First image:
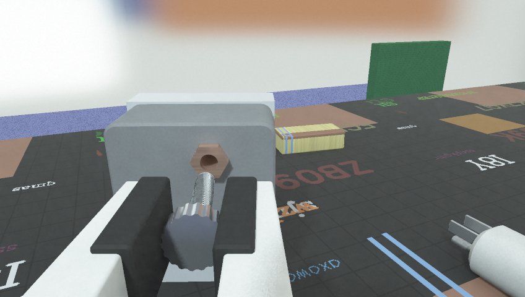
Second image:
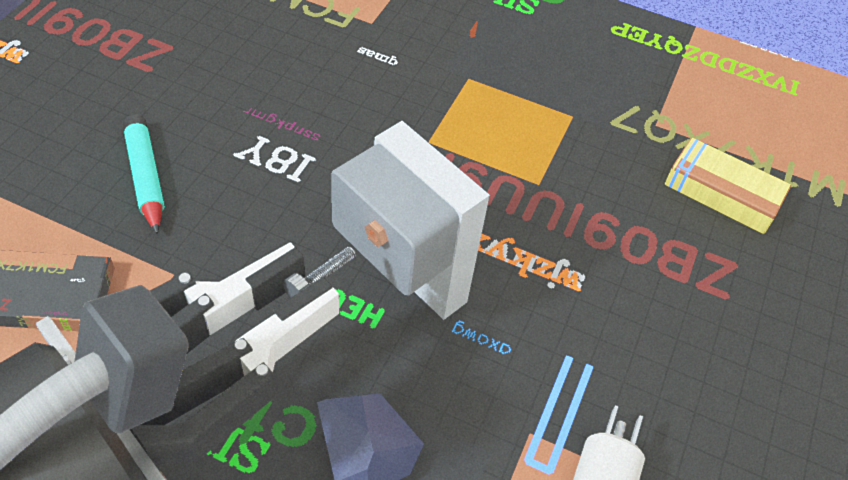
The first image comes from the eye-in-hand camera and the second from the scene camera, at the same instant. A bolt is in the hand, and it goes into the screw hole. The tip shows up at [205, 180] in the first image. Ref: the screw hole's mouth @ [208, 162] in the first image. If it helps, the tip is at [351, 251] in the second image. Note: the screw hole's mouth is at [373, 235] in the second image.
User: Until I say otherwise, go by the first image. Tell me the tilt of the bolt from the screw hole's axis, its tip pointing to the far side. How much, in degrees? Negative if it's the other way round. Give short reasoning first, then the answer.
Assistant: If it were straight, the bolt would be seen about 27° from end-on
It's seen about 23° from end-on
Its tail end leans 27 - 23 = 4° to the near side, so its tip points to the far side
Answer: 4

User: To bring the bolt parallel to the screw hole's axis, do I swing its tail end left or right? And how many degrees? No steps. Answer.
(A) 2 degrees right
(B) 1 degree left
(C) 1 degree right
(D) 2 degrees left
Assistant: D

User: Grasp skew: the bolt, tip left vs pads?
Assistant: Yes
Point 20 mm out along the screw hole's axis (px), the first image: [200, 188]
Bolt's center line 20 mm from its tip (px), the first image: [199, 210]
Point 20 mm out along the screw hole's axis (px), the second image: [340, 257]
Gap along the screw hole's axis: 14.0 mm
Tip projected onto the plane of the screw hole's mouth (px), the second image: [374, 236]
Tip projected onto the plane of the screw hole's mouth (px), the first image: [210, 163]
